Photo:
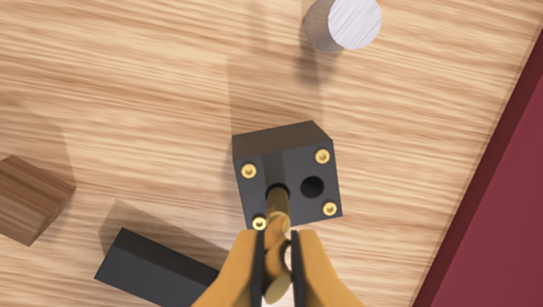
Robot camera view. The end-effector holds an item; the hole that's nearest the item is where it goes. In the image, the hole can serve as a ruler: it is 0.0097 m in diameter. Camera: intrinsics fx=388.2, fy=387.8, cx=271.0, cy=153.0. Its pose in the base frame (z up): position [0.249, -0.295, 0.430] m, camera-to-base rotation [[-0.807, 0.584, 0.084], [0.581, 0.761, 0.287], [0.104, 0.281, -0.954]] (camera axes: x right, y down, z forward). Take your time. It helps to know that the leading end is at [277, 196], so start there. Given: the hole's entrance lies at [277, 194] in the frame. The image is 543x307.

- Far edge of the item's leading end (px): [280, 204]
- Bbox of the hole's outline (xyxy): [265, 183, 289, 205]
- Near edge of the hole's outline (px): [274, 184]
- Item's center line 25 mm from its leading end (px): [277, 215]
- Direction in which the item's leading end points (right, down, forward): [0.02, -0.15, 0.99]
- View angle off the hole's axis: 23 deg
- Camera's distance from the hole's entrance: 16.1 cm
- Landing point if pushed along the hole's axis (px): [277, 195]
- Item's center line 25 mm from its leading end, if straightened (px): [286, 224]
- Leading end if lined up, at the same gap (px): [277, 195]
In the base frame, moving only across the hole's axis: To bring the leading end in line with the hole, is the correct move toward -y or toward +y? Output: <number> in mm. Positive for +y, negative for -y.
0
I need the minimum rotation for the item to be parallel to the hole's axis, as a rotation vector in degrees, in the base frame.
[-10, -1, 0]
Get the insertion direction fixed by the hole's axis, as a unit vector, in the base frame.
[0.00, 0.00, -1.00]
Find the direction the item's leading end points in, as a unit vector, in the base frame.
[-0.02, 0.18, -0.98]
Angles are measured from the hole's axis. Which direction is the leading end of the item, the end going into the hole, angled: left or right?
right
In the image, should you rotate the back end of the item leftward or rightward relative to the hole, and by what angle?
Rightward, 4°
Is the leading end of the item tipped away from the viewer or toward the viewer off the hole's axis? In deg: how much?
Away, 9 deg
